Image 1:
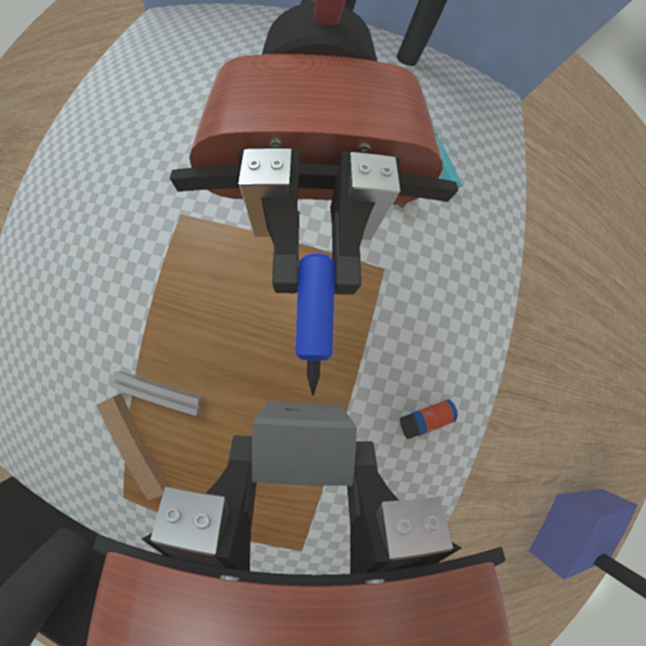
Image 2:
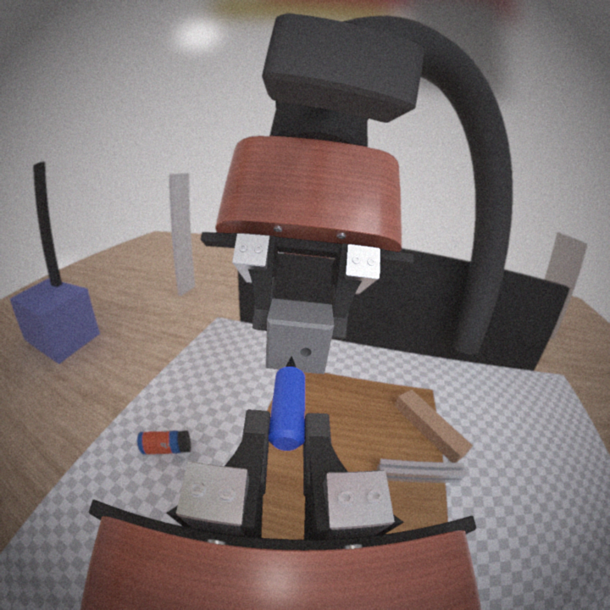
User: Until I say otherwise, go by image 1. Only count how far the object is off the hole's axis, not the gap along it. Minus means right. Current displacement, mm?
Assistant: -7.1 mm
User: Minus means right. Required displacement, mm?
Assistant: 7.1 mm
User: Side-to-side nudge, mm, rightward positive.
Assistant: -7.1 mm
